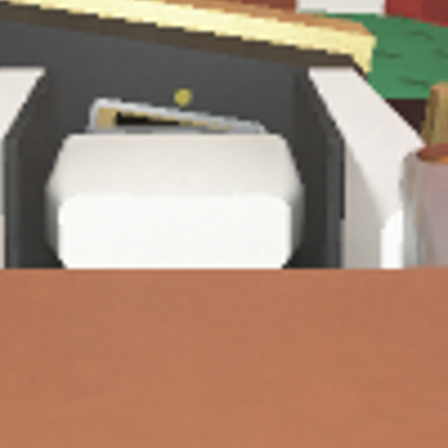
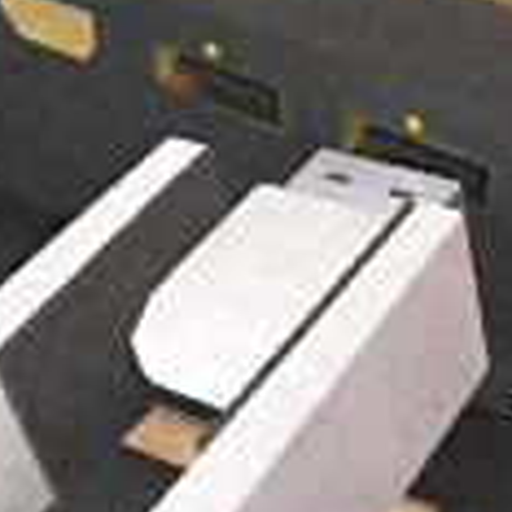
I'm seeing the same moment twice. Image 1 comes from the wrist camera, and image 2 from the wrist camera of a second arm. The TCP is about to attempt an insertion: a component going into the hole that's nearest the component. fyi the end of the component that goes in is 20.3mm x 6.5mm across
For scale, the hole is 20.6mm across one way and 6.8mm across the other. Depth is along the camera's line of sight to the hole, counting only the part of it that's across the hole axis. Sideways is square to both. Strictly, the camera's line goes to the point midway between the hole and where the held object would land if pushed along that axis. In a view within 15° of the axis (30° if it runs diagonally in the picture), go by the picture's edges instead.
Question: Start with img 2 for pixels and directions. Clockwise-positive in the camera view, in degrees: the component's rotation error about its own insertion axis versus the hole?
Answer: -9°

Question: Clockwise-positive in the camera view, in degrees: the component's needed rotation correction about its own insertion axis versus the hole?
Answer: 9°
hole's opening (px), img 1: (175, 144)
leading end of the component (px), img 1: (175, 152)
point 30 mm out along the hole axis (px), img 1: (174, 203)
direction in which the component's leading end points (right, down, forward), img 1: [0.00, -0.21, 0.98]
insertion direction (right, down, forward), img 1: [0.00, -0.20, 0.98]
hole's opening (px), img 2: (416, 160)
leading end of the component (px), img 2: (394, 185)
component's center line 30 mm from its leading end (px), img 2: (251, 344)
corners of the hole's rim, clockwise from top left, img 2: (345, 113), (489, 167), (488, 208), (347, 154)
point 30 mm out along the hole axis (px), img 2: (278, 314)
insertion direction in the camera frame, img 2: [0.53, -0.59, 0.61]
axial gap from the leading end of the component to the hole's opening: 5 mm
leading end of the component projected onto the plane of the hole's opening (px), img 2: (416, 160)
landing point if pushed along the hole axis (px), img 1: (175, 143)
